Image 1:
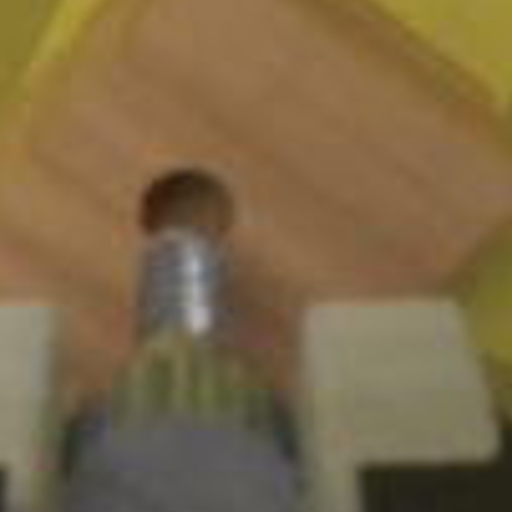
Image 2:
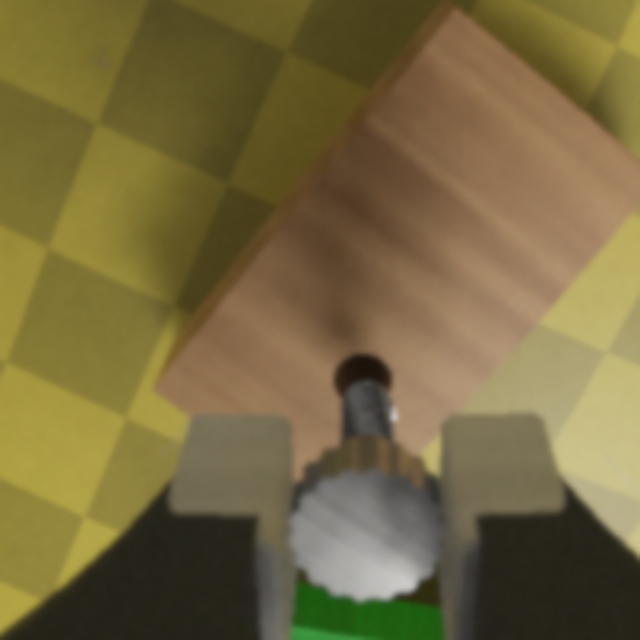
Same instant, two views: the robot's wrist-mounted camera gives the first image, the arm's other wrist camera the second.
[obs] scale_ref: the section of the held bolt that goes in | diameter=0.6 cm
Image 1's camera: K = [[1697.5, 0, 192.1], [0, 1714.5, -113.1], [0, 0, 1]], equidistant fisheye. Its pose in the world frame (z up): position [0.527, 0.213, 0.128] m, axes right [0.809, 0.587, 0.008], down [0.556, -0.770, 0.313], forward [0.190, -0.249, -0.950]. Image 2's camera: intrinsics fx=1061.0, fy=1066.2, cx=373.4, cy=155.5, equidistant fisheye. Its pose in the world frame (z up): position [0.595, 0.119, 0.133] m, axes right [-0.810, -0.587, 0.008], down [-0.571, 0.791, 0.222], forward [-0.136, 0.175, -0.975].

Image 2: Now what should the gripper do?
It's lined up and straight, so push it straight in.
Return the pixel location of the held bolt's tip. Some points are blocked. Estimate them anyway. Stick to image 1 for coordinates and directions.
(180, 263)
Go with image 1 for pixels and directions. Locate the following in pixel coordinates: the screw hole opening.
(187, 211)
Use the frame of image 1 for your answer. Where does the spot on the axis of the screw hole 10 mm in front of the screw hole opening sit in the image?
(187, 282)
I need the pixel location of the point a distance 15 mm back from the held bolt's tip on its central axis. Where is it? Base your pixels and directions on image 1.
(180, 385)
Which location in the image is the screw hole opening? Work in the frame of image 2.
(362, 380)
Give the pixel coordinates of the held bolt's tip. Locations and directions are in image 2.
(367, 404)
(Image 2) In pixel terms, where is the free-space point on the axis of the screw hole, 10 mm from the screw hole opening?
(362, 418)
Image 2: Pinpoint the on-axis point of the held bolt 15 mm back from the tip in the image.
(367, 469)
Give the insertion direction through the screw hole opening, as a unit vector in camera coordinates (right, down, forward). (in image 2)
[-0.01, -0.22, 0.98]
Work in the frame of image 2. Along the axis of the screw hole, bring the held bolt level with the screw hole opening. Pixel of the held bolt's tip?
(367, 378)
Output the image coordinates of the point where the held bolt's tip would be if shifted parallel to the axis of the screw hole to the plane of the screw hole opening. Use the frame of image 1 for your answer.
(180, 215)
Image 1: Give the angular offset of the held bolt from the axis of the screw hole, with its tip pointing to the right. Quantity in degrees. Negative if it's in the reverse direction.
0
